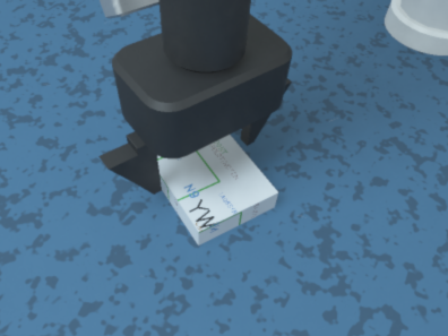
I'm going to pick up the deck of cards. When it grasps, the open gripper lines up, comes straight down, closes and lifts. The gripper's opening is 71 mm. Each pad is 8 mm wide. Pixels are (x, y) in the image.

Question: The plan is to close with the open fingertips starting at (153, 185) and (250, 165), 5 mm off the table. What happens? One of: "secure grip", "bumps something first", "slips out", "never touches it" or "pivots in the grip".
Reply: secure grip
